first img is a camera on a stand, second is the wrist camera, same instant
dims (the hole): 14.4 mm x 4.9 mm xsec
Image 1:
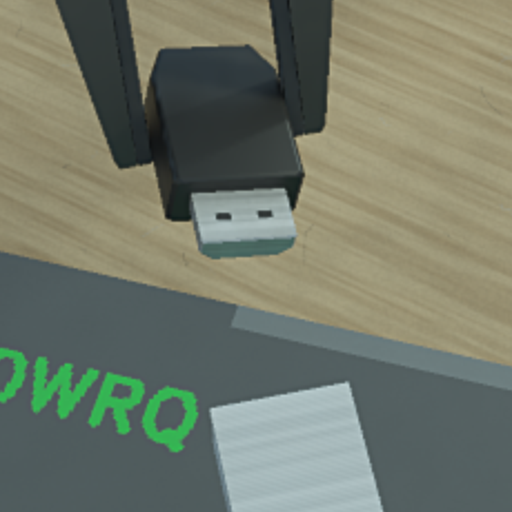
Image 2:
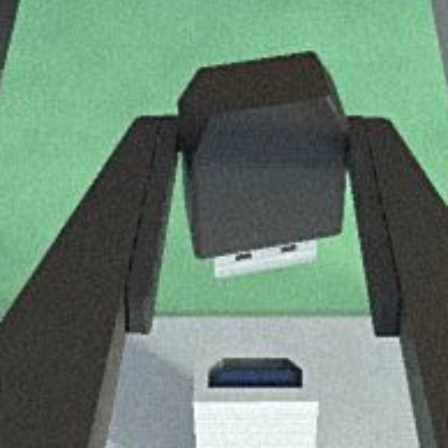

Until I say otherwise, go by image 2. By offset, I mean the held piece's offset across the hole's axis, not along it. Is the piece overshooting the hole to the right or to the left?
right
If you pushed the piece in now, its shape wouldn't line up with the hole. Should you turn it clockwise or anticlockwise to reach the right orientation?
Turn it clockwise.
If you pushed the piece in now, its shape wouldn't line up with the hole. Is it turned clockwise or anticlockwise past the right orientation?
It's turned anticlockwise past it.
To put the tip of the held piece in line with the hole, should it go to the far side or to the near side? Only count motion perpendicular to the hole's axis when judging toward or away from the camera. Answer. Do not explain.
Near side
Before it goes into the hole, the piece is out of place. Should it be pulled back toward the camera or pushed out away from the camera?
Pulled back
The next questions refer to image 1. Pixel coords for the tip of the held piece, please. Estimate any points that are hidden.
[247, 248]
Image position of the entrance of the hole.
[280, 413]
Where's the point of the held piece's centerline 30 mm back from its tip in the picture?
[209, 90]
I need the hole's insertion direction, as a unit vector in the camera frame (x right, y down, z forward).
[0.20, 0.73, -0.65]
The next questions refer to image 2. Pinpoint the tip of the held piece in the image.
[262, 256]
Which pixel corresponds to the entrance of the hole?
[255, 372]
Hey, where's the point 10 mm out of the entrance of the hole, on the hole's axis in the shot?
[254, 338]
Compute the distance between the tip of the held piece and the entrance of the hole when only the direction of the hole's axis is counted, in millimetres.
28 mm
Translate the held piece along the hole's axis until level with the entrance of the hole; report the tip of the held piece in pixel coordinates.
[262, 362]
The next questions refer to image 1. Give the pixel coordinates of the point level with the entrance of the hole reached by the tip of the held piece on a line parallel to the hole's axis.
[288, 417]
